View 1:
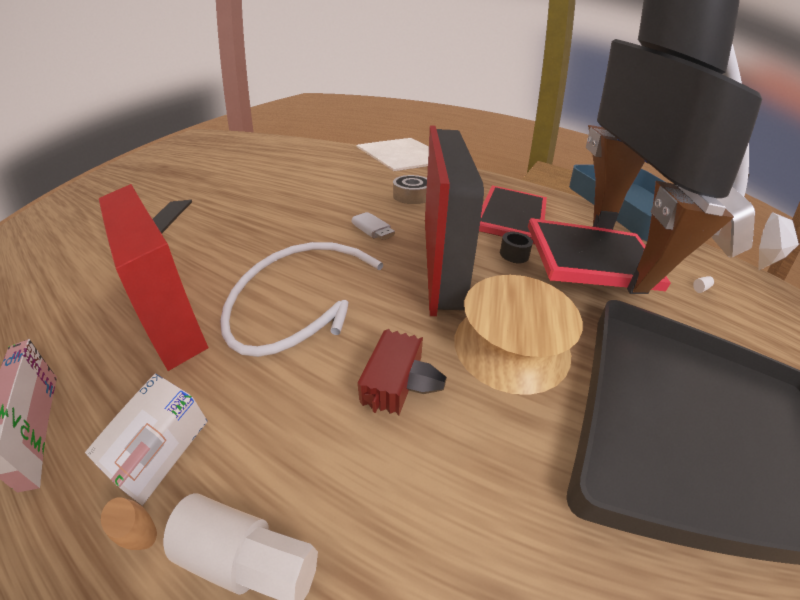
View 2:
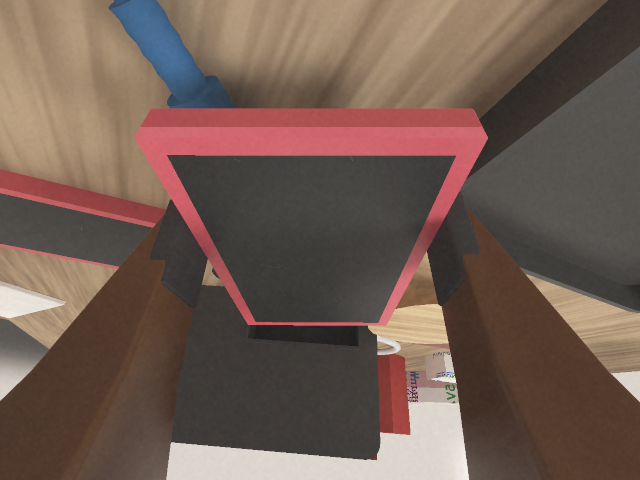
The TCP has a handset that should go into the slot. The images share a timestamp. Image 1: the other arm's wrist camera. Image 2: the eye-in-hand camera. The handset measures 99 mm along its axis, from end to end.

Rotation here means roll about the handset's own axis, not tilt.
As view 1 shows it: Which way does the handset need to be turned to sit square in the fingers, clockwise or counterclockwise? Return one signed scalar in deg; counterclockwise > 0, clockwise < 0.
0

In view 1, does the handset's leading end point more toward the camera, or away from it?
Toward

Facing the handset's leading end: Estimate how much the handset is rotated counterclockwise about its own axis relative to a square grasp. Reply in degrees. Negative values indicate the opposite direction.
0
